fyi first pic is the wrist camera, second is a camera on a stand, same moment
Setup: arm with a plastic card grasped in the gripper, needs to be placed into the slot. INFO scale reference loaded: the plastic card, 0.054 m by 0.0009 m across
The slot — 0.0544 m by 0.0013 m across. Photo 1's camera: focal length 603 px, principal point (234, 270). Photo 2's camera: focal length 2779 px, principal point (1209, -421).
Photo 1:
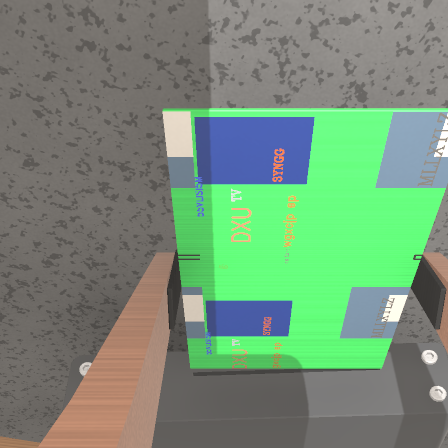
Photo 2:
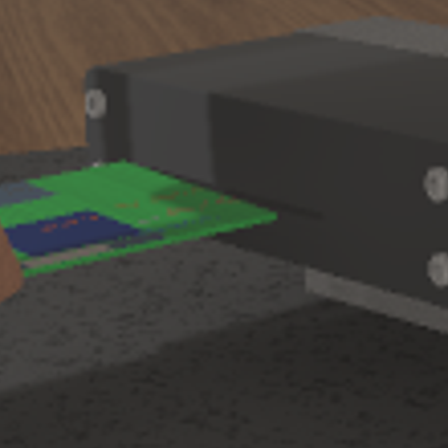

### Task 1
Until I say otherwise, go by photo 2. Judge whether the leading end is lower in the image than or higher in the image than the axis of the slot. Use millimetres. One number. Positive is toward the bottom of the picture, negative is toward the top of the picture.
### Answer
-1.6
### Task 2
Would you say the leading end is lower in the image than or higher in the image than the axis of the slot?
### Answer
higher
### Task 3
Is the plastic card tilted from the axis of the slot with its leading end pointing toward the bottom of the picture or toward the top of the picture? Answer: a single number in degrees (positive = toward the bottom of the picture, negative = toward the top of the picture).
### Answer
-1
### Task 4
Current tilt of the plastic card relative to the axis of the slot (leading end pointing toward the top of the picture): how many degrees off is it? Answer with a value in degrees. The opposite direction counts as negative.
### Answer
1
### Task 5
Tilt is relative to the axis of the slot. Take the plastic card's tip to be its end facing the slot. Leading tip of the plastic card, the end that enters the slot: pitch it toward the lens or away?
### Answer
Away
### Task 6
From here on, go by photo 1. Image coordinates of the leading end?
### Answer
(285, 367)
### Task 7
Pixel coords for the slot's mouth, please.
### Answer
(285, 371)
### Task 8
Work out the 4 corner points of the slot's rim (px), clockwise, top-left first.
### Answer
(196, 372), (375, 366), (376, 369), (196, 376)
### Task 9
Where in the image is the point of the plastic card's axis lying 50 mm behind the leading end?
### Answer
(300, 248)
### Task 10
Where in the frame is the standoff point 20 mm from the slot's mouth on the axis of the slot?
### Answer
(285, 333)
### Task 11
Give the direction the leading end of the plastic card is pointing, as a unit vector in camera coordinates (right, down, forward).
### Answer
[0.00, 0.65, 0.76]
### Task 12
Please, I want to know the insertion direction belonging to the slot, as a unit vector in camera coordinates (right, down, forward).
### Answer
[0.07, 0.62, 0.78]
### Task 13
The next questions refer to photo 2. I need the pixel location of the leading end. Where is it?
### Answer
(197, 188)
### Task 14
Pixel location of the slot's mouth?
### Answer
(230, 193)
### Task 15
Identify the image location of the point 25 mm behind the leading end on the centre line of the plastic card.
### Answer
(26, 225)
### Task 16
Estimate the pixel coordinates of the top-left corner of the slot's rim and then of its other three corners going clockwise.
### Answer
(147, 167), (319, 212), (320, 221), (147, 175)
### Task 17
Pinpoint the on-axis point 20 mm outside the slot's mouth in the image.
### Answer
(100, 220)
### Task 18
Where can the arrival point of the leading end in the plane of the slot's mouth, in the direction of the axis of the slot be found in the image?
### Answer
(229, 182)
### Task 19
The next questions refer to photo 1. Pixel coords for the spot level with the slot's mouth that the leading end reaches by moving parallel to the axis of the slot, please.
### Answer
(285, 376)
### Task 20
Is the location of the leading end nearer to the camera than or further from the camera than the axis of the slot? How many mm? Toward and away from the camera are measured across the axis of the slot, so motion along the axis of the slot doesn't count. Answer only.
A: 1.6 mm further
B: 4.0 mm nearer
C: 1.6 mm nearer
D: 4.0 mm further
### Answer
C
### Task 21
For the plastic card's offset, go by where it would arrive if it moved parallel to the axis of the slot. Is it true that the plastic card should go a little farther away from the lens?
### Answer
Yes
